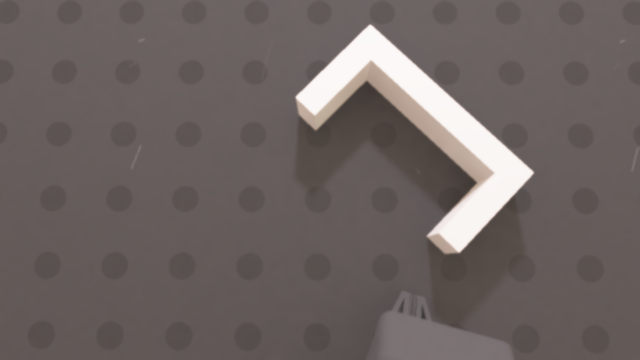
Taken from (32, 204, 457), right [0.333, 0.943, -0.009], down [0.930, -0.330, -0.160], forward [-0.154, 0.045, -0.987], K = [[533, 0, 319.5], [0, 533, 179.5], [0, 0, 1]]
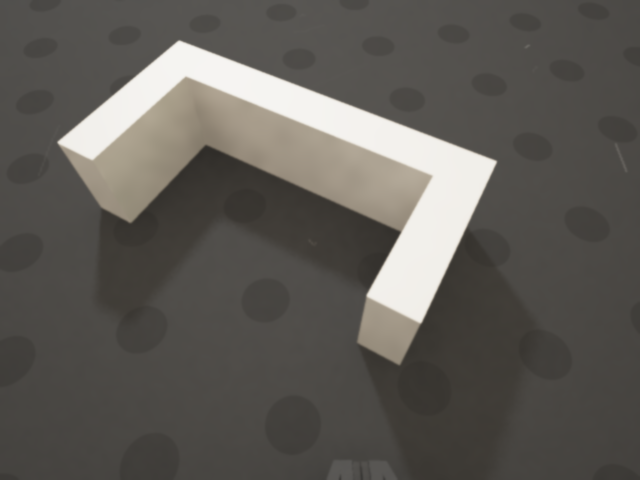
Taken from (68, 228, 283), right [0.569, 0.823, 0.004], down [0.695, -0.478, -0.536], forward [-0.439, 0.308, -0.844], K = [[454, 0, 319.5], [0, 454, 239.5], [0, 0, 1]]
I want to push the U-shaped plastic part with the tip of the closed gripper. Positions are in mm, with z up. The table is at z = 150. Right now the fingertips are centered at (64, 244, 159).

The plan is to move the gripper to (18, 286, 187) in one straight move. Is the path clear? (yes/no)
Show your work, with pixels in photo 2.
Path of the gripper's tip: (359, 467) to (388, 196)
Height above the table: 9 mm to 37 mm
After 33 mm, a finger hits the U-shaped plastic part at (399, 326).
Answer: no

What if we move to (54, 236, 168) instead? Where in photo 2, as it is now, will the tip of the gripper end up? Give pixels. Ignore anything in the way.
(312, 446)

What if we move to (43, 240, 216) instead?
(284, 320)

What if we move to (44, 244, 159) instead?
(313, 399)
